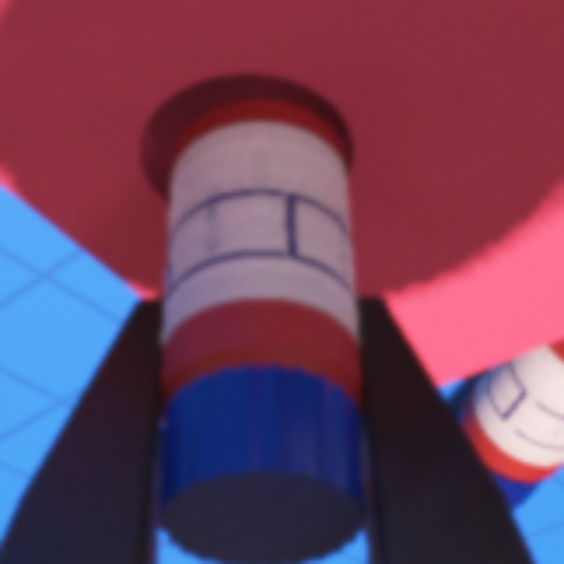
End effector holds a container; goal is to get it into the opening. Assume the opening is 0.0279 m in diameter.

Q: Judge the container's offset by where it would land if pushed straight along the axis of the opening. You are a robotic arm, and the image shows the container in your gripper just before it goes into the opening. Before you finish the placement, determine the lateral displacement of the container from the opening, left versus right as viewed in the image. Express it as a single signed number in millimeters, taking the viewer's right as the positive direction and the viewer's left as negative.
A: +1.6 mm
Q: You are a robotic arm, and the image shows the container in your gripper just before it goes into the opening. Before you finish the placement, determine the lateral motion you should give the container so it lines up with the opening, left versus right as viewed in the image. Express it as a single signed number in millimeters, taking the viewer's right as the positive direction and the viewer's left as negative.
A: -1.6 mm
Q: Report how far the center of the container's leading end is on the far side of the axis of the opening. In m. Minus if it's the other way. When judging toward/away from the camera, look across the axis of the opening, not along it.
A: -0.0008
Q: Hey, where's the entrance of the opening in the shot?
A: (246, 155)
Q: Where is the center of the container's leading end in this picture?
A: (259, 152)
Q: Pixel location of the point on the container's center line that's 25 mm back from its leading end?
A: (260, 305)
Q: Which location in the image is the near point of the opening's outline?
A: (245, 73)
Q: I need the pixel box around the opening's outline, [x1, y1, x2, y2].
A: [139, 73, 353, 227]
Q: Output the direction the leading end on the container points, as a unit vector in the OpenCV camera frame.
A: [0.00, -0.74, 0.67]
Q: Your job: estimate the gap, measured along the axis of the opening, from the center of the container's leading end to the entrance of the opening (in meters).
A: 0.0002
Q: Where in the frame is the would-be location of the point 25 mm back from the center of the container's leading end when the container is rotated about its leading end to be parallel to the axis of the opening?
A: (260, 304)
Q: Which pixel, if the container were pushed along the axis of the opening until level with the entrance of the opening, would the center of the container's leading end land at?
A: (259, 150)
